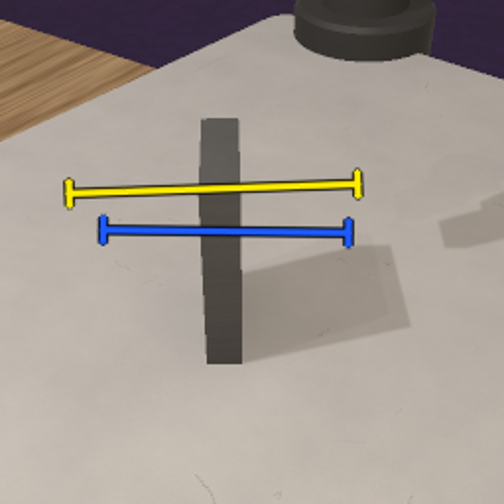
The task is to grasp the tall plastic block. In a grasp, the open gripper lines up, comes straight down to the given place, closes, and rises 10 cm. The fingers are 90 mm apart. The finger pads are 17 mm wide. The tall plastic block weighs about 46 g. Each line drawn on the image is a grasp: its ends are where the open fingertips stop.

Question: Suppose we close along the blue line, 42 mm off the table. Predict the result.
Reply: It's held firmly, and lifts cleanly.
